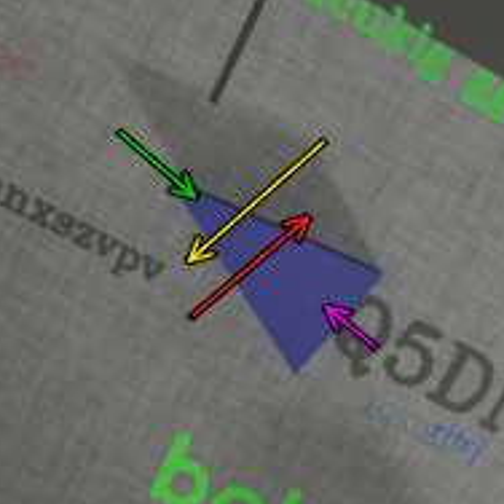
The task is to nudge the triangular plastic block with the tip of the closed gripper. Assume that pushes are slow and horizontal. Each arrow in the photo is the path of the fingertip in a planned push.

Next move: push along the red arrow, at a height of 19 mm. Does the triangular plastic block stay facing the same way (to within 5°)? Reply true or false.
false
